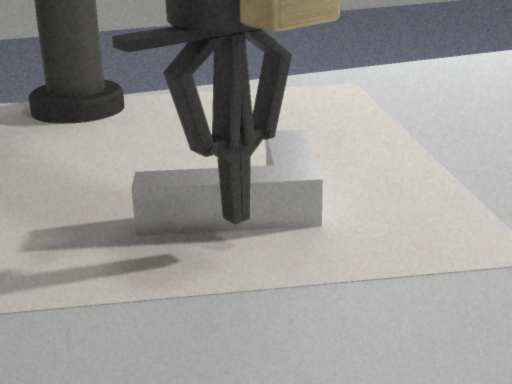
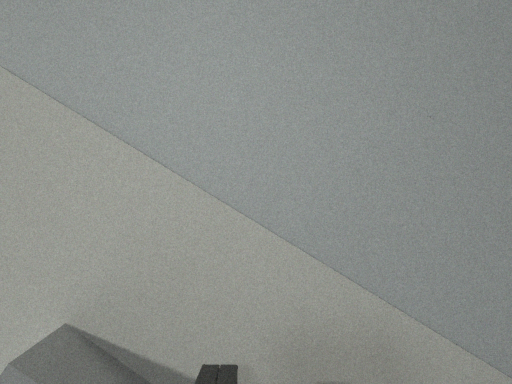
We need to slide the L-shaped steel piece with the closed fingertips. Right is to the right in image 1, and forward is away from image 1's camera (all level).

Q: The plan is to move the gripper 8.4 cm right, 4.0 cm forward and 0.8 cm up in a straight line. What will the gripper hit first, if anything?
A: The L-shaped steel piece
